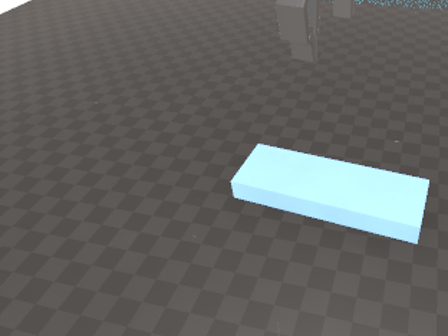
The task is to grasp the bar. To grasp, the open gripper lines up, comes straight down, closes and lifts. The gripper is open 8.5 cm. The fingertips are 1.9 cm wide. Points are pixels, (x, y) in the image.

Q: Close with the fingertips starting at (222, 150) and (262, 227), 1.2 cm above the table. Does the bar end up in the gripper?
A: No
